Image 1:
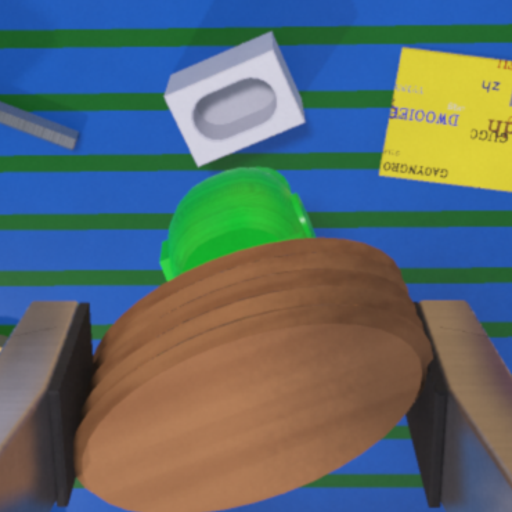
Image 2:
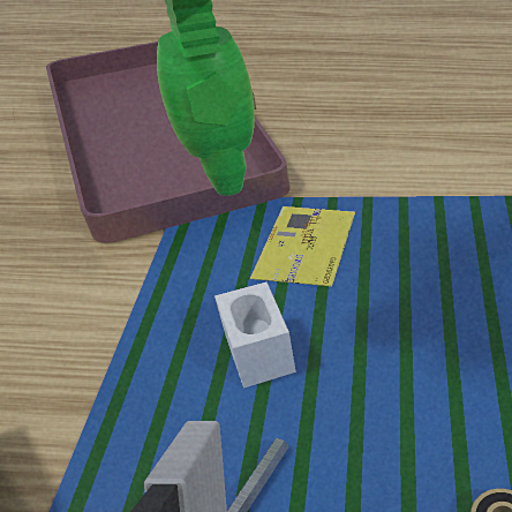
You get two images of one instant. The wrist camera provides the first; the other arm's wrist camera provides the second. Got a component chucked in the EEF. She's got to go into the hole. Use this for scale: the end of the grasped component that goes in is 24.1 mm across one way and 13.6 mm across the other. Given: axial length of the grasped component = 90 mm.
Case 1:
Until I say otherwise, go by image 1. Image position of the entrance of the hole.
(234, 109)
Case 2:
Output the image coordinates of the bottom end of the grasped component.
(237, 191)
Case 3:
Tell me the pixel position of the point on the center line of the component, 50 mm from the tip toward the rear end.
(242, 292)
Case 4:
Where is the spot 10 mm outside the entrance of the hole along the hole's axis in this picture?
(234, 120)
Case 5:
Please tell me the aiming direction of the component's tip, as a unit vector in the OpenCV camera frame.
[-0.02, -0.32, 0.95]
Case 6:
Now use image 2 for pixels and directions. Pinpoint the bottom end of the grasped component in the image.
(227, 183)
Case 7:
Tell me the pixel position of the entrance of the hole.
(250, 312)
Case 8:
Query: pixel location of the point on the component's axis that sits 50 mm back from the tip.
(192, 25)
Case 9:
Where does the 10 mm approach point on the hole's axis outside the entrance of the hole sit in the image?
(246, 294)
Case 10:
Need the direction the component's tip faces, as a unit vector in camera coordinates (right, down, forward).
[0.03, 0.70, 0.71]
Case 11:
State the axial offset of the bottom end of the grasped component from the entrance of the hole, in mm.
59 mm
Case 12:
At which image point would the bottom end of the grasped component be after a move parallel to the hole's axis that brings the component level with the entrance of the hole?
(255, 310)
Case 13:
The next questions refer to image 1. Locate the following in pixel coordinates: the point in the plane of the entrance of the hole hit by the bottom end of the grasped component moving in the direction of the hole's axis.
(240, 115)
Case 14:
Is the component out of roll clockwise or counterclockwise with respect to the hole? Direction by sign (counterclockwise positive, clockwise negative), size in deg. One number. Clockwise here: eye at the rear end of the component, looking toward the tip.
-1
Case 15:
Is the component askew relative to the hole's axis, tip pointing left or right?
left
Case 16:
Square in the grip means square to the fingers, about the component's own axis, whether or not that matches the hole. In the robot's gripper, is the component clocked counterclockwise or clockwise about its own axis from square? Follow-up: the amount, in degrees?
counterclockwise, 22°
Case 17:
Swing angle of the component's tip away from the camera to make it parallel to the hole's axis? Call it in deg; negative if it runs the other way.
-1
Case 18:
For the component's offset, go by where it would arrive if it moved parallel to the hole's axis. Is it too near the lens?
No
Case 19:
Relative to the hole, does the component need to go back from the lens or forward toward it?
Forward toward the lens, 2 mm.
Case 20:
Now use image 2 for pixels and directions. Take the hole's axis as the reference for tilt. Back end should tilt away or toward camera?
toward
